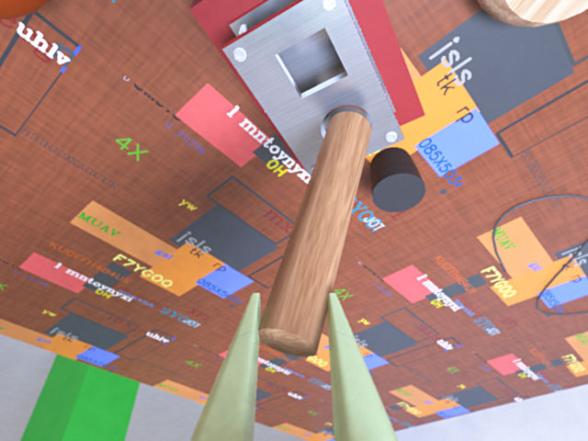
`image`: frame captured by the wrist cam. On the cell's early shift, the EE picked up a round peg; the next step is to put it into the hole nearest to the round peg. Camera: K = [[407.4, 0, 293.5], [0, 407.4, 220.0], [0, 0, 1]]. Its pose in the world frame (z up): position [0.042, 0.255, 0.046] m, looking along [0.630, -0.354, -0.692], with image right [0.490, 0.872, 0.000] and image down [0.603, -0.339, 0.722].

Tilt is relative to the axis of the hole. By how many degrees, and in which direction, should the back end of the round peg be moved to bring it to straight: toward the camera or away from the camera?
3°, toward the camera

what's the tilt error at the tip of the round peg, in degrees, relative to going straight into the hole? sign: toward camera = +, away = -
+3°

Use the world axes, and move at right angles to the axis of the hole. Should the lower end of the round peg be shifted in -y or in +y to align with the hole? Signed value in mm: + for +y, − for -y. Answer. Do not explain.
-3

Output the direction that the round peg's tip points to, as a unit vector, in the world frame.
[0.03, 0.29, -0.96]

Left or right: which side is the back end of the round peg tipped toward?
Left

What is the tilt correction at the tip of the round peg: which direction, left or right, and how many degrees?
Left, 17°

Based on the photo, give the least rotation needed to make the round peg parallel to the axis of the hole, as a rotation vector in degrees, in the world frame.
[-17, 2, 0]

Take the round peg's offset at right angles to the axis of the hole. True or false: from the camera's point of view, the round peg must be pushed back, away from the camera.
True

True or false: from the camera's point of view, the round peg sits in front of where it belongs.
True

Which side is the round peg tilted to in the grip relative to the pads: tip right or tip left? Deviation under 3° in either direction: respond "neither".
Right

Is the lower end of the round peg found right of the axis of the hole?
Yes

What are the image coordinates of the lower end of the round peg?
(349, 129)

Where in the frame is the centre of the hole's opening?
(346, 127)

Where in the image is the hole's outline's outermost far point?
(349, 145)

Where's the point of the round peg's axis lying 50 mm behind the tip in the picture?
(326, 207)

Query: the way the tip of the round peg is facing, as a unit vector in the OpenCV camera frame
[0.27, -0.77, 0.58]

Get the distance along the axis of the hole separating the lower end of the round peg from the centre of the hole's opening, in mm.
10 mm

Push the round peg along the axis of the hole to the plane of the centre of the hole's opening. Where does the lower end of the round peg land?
(347, 118)
